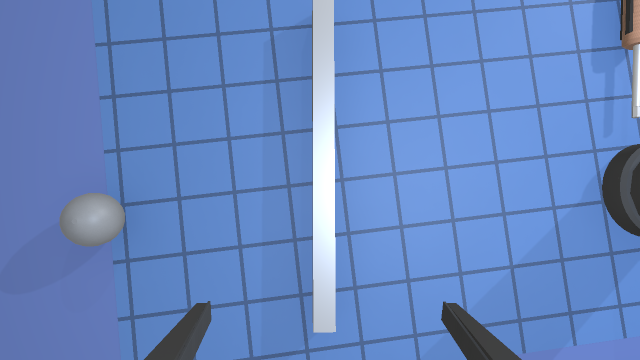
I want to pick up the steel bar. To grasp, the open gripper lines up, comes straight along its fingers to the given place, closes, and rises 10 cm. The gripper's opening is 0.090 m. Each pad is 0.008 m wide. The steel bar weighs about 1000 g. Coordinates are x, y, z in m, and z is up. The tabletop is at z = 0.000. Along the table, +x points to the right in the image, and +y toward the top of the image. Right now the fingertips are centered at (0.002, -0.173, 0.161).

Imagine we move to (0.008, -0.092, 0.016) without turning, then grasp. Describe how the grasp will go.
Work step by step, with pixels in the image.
Open fingertips: (271, 154) and (375, 157)
Their height above the table: 0.016 m
Way in: clear.
The fingers overlap it by 0.012 m from their tips.
Width at the pads: 0.017 m
Once gripped, the pads press on it head-on.
Weight: about 1000 g
Center of mass: (323, 161)
The pads can hold that.
Answer: It's held firmly, and lifts cleanly.
